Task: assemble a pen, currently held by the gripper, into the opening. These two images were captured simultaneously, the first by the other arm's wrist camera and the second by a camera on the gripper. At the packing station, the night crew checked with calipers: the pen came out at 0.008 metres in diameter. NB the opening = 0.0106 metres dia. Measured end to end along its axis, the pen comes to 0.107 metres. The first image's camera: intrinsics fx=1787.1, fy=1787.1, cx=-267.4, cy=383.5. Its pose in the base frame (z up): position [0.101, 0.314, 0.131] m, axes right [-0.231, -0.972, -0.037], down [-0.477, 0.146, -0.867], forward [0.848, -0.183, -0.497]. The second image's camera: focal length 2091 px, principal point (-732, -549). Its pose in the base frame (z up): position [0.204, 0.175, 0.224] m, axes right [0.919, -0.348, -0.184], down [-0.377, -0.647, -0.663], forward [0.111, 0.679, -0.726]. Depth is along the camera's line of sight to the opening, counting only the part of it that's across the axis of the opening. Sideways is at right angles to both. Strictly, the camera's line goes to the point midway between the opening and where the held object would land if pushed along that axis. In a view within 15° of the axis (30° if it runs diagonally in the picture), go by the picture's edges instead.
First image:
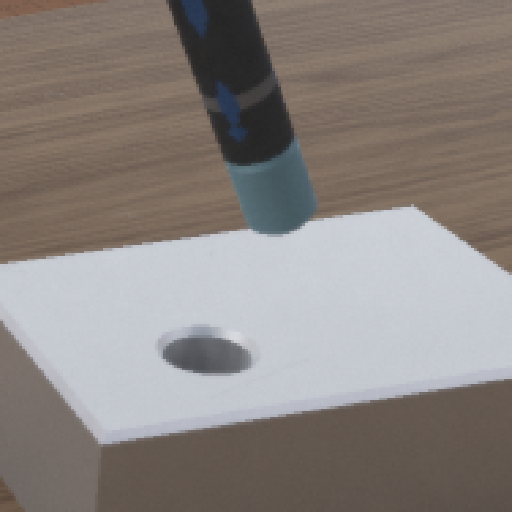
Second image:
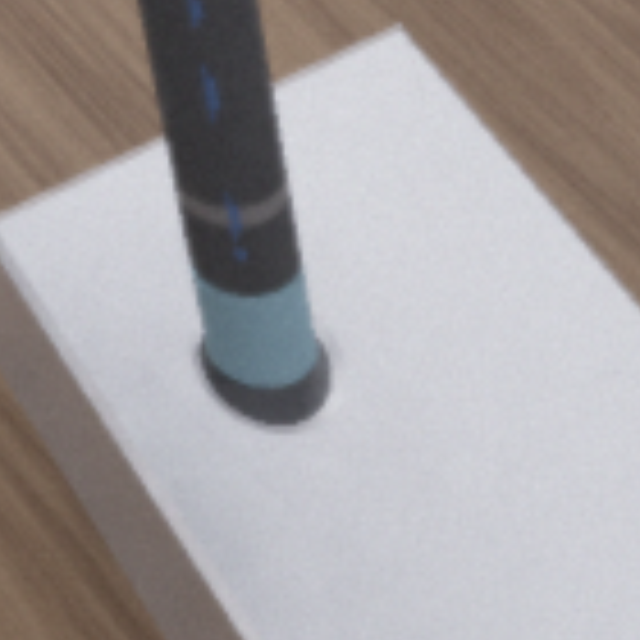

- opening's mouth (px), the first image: (208, 349)
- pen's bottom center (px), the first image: (284, 219)
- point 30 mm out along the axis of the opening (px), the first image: (233, 117)
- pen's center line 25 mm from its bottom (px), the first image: (220, 35)
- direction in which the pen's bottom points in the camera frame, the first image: [0.43, 0.73, 0.53]
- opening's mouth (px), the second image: (267, 358)
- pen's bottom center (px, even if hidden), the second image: (262, 353)
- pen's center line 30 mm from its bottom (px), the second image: (208, 62)
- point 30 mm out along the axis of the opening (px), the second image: (331, 221)
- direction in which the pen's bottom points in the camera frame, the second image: [0.31, 0.87, 0.38]
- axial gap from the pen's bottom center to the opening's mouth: 20.0 mm
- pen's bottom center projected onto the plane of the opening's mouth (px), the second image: (224, 435)
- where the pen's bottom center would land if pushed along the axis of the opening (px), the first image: (264, 372)
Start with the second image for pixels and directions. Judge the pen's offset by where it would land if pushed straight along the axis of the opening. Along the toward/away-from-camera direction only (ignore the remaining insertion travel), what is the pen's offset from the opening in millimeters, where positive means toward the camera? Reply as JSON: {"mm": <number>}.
{"mm": 8.0}
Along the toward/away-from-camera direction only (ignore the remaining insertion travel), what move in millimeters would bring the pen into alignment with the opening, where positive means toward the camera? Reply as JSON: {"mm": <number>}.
{"mm": -8.0}
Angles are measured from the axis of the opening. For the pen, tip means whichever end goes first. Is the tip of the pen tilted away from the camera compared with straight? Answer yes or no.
no
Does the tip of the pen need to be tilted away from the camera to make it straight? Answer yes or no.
yes
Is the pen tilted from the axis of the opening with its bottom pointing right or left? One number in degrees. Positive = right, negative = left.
21
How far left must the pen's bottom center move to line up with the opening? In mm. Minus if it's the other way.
-0.4
